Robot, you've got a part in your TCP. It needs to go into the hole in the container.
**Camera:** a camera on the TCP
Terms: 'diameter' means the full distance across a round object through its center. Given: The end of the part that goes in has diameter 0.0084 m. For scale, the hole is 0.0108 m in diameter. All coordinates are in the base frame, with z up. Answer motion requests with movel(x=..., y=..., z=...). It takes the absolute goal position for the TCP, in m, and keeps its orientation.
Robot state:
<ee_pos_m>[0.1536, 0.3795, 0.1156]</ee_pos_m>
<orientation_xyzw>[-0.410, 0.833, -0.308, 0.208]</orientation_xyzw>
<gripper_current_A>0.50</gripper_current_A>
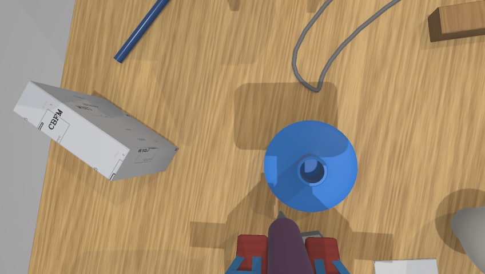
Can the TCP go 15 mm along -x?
movel(x=0.1386, y=0.3795, z=0.1156)
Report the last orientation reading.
[-0.410, 0.833, -0.308, 0.208]
